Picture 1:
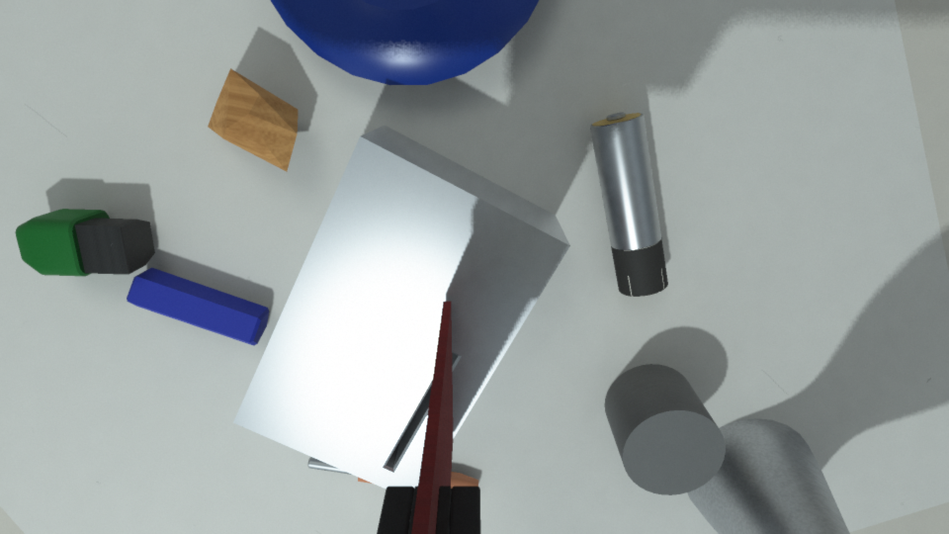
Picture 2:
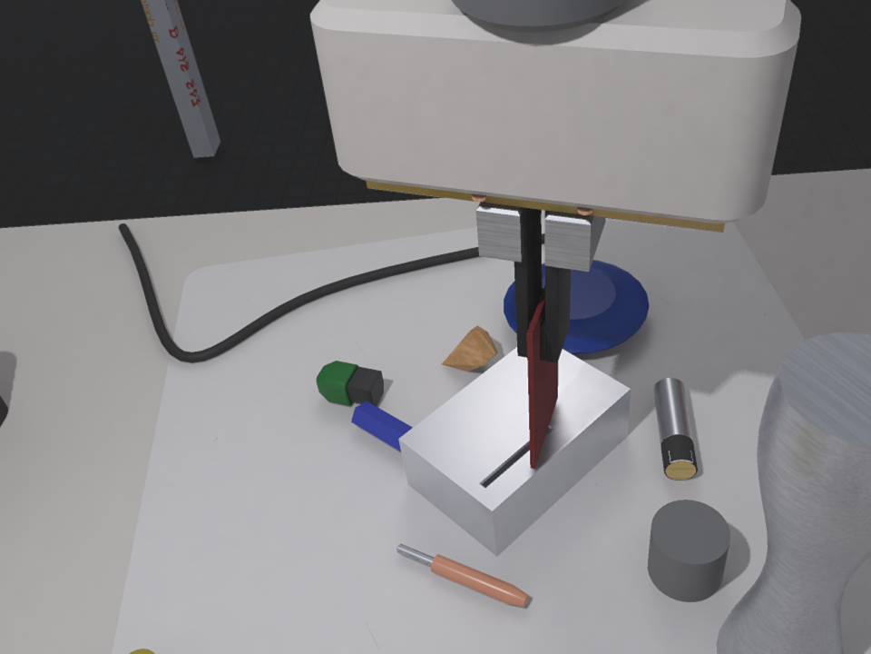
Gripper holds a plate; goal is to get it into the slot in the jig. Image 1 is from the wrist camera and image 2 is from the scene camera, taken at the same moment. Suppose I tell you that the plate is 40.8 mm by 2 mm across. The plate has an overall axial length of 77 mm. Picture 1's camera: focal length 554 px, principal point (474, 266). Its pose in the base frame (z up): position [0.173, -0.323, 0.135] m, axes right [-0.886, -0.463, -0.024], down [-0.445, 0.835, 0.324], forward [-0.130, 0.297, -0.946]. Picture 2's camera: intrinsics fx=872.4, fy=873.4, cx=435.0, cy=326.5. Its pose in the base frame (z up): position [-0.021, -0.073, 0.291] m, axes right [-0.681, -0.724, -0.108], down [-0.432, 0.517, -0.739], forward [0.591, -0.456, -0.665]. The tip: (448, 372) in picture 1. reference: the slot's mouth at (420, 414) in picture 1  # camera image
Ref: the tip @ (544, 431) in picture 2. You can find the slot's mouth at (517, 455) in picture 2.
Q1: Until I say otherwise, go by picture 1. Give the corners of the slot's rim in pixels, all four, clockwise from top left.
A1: (449, 353), (458, 356), (392, 470), (385, 466)
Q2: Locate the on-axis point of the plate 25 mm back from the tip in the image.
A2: (443, 430)
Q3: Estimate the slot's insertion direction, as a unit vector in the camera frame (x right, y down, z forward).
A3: [0.02, -0.32, 0.95]
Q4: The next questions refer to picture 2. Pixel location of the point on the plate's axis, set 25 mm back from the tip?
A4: (544, 391)
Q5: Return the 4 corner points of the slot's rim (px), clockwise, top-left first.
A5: (481, 483), (548, 426), (552, 428), (485, 486)
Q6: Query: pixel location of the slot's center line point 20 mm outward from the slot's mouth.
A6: (515, 423)
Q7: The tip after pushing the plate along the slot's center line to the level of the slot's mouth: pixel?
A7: (544, 434)
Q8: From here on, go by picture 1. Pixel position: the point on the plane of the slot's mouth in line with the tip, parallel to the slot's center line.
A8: (448, 369)
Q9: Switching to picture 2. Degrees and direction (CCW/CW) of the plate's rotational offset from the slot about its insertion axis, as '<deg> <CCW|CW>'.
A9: 27.6 CCW
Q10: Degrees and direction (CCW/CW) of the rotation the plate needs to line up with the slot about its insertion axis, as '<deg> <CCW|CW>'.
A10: 27.6 CW
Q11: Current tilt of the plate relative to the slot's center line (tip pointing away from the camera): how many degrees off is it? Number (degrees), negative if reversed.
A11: 1.2
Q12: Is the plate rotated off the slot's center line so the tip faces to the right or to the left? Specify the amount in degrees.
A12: left, 1.1 degrees
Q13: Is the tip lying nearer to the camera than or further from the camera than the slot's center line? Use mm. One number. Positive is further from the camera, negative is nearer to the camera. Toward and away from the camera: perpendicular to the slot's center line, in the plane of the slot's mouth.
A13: 11.1
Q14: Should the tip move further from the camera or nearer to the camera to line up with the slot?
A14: nearer
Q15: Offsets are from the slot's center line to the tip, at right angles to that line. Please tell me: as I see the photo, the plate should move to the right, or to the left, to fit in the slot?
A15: To the left
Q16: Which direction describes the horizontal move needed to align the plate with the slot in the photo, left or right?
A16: Left
